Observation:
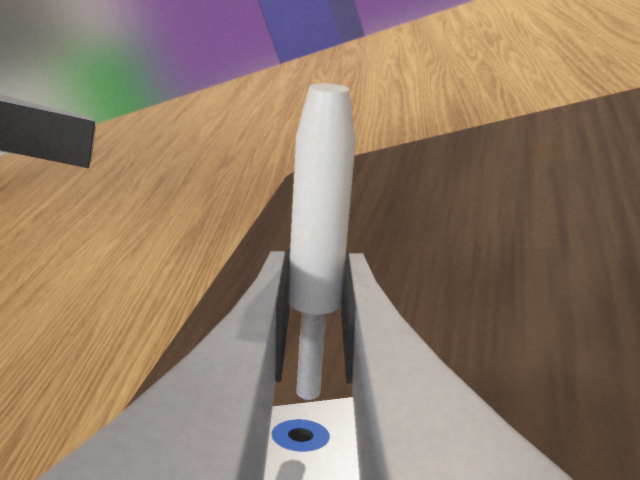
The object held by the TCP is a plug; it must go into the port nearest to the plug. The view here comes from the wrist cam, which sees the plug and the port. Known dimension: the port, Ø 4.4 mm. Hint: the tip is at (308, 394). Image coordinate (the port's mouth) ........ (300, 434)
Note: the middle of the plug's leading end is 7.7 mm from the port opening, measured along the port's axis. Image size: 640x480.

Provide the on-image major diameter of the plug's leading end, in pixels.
17 px
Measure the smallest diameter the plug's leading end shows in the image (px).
10 px
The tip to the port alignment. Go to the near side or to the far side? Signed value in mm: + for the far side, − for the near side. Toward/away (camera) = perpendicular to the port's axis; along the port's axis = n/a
0
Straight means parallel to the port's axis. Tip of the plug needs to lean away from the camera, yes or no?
No
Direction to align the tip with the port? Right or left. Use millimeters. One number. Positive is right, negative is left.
-1
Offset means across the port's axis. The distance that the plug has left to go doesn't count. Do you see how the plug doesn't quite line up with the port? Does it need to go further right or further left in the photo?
It needs to go further left.
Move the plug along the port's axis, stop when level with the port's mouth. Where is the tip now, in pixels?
(305, 435)
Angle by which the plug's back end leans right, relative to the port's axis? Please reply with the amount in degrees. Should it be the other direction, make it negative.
0
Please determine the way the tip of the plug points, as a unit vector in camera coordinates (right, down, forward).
[-0.06, 0.91, 0.41]
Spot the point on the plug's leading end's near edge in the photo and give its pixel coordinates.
(307, 400)
